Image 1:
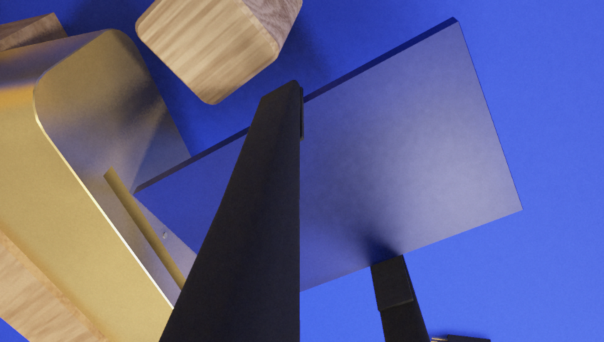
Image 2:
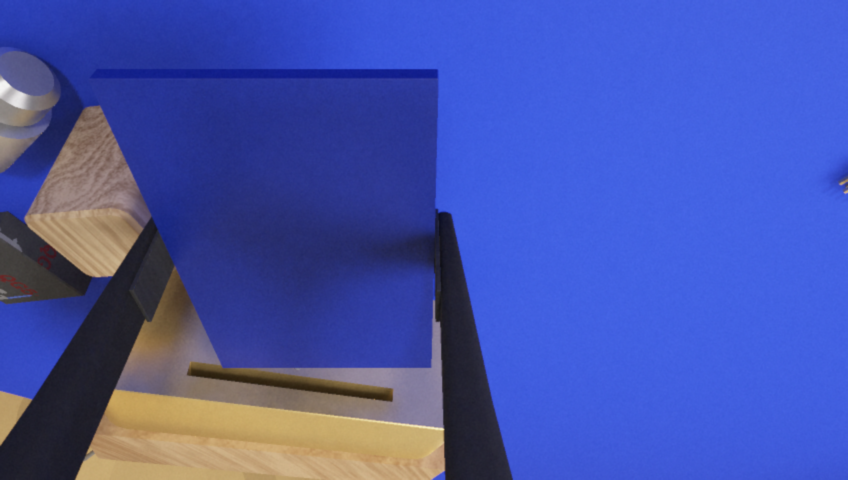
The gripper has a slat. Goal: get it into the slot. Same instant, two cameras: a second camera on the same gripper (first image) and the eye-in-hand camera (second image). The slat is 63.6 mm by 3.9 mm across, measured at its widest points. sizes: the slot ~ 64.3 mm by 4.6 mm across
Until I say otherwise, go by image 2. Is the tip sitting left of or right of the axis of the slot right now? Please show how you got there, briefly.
Tip at (328, 362), slot at (295, 382)
Gap along the axis ≈ 11.2 mm
Pushed straight in, it lands at (322, 375)
Its miss has a component of 22.9 px right
Scale that way ≈ 3.14 px/mm
Offset = 22.9 / 3.14 = 7.3 mm
=> right

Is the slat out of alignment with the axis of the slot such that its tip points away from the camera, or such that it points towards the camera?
towards

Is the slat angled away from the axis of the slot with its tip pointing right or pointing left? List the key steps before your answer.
Tip at (328, 362)
50 mm back along its center line: (303, 251)
If it were straight, that would be at (363, 284)
The difference has a component of 68.3 px left
At about 4.19 px/mm, that's 68.3 / 4.19 = 16.3 mm
Its rear end leans asin(16.3 / 50) = 19° that way, so its tip points right
=> right

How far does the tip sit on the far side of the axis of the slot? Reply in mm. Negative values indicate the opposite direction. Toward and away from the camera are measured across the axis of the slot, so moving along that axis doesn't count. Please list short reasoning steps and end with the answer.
Image 2: tip at (328, 362), slot at (295, 382)
Image 1: tip at (202, 254), slot at (158, 247)
Let g be the gap along the axis, d the offset away from image 2's camera, and s the offset to the right in image 2
s ≈ 7.3 mm
In image 2 it looks 8.3 mm out along the axis: 0.35 g + 0.94 d - 0.05 s = 8.3
In image 1 it looks 14.0 mm out along the axis: 0.82 g + 0.47 d + 0.33 s = 14.0
Solving: g = 11.3 mm, d = 5.0 mm
=> 5.0
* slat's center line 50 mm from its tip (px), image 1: (333, 196)
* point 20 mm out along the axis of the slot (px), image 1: (213, 245)
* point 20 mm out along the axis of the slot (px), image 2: (303, 358)
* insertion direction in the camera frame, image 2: [-0.30, 0.54, 0.79]
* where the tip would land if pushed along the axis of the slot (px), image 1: (172, 255)
